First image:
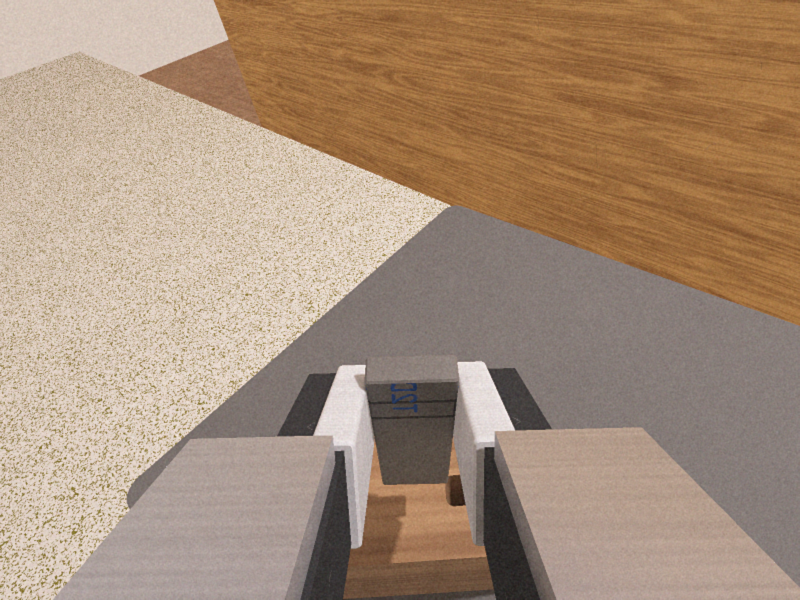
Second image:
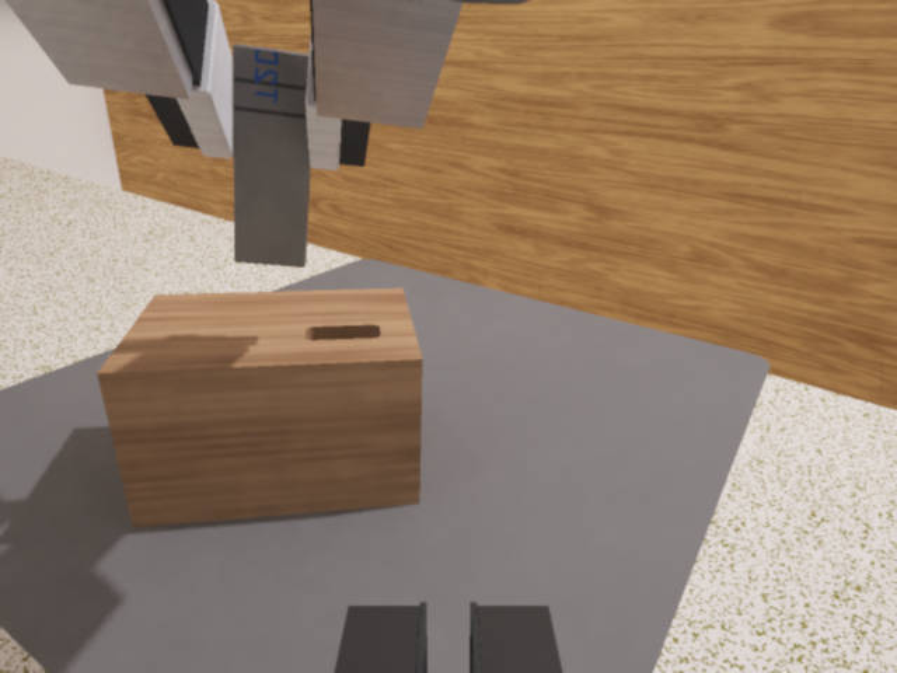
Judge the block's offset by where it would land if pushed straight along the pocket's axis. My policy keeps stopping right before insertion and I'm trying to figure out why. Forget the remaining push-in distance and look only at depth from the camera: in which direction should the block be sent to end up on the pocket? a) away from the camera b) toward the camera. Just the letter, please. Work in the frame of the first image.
a

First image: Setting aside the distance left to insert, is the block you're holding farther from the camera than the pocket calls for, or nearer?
Nearer

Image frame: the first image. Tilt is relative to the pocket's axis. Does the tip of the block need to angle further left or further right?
Further right

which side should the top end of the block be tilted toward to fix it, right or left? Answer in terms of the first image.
left

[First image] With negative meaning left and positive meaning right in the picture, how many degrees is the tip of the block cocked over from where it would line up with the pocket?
-6°

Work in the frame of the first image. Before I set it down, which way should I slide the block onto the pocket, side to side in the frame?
Right

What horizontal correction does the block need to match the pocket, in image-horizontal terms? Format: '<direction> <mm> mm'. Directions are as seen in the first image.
right 20.2 mm
